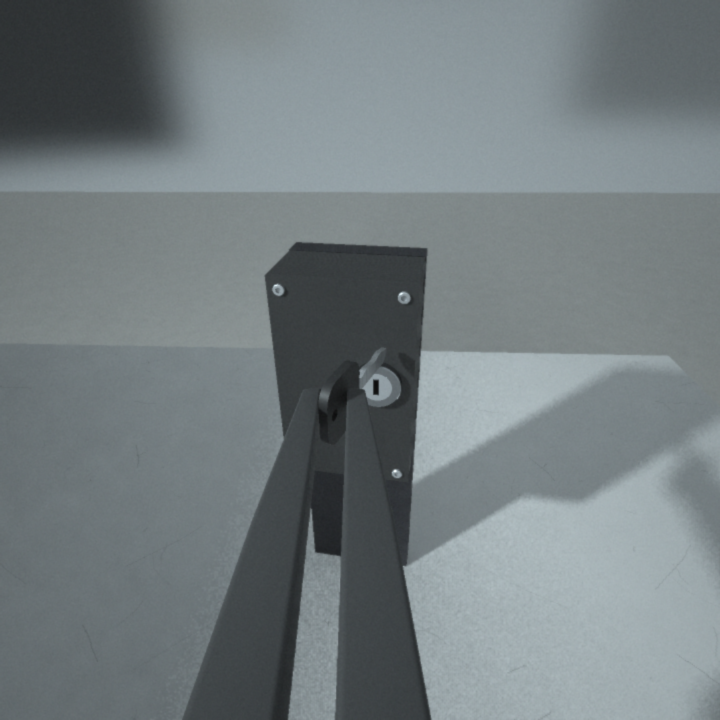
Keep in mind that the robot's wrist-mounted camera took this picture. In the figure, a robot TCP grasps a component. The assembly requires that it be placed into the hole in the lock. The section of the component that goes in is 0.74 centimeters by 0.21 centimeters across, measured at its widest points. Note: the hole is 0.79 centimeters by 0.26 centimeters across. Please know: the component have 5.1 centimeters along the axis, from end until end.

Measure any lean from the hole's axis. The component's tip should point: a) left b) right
a
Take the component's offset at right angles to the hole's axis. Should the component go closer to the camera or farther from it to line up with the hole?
Farther
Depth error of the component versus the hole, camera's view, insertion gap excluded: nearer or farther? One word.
nearer
